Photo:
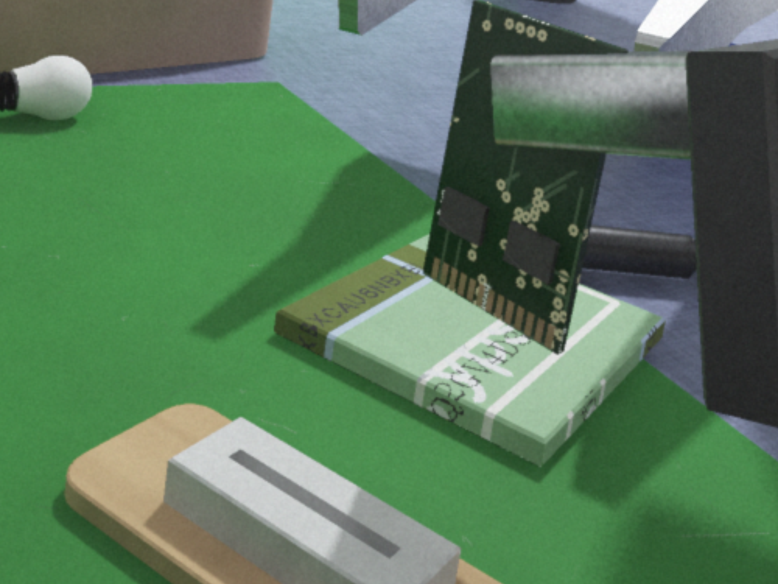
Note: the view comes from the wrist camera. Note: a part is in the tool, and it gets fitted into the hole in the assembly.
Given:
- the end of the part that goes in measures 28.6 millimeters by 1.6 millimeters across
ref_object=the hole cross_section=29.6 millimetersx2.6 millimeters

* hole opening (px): (310, 500)
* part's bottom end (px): (489, 311)
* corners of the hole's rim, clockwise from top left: (227, 456), (240, 448), (401, 548), (389, 558)
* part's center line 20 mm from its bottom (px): (512, 192)
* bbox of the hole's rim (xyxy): [227, 448, 401, 558]
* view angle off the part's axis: 63°
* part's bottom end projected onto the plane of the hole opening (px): (469, 429)

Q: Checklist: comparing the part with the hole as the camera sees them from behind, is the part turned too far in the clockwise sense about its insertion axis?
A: Yes

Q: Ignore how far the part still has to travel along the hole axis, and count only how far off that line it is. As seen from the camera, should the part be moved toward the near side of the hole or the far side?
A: near

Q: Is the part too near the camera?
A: No

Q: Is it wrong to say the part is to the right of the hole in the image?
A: No

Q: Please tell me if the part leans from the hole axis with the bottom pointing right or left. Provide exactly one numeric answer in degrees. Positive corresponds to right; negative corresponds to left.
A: -2

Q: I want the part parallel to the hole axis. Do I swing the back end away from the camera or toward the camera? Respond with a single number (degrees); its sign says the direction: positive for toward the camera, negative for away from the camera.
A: 0
